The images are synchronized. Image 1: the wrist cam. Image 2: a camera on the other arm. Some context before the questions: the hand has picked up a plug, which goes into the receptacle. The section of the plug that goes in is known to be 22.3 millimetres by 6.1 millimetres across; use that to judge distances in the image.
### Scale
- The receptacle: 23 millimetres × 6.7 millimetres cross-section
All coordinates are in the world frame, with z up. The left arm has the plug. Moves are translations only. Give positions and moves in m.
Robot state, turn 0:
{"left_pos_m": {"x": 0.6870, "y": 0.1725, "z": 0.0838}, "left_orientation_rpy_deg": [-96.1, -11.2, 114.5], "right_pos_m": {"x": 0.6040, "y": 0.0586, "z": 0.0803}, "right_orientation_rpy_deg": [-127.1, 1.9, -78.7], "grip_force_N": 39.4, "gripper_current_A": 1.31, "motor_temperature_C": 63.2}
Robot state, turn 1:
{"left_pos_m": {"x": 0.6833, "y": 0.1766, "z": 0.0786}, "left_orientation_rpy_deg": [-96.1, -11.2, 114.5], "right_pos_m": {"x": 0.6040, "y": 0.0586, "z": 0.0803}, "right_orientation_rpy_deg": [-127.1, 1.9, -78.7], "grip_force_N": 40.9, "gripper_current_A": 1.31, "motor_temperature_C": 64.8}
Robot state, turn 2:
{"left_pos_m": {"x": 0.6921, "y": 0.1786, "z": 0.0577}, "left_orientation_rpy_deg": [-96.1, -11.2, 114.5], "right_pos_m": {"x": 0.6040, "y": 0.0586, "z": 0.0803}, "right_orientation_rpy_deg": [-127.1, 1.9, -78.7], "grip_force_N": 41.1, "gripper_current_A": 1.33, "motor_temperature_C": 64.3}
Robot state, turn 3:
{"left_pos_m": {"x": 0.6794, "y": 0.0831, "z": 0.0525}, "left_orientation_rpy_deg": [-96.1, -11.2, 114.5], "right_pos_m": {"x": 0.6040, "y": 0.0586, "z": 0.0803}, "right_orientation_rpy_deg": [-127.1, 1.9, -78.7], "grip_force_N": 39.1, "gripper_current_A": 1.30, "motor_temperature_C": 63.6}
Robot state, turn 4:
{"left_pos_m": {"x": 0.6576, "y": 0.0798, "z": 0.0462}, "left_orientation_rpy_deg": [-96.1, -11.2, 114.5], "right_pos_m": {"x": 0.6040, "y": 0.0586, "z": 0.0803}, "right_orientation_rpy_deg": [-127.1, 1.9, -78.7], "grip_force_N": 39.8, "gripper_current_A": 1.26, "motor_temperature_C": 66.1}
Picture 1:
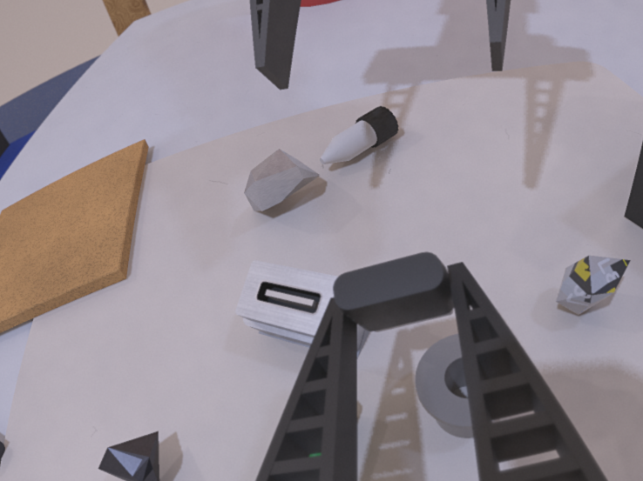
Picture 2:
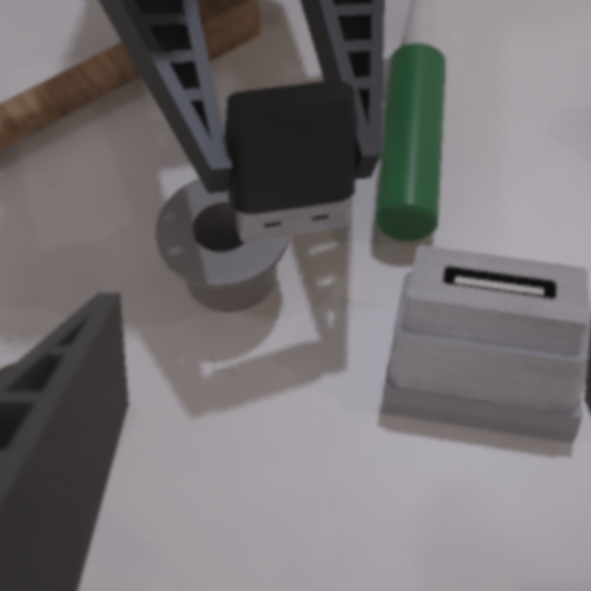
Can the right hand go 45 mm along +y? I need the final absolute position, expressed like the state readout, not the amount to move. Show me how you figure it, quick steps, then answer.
Now at {"x": 0.6040, "y": 0.0586, "z": 0.0803}
Move by {"x": 0.0000, "y": 0.0450, "z": 0.0000}
x: 0.6040 + 0.0000 = 0.6040
y: 0.0586 + 0.0450 = 0.1036
z: 0.0803 + 0.0000 = 0.0803
Final answer: {"x": 0.6040, "y": 0.1036, "z": 0.0803}
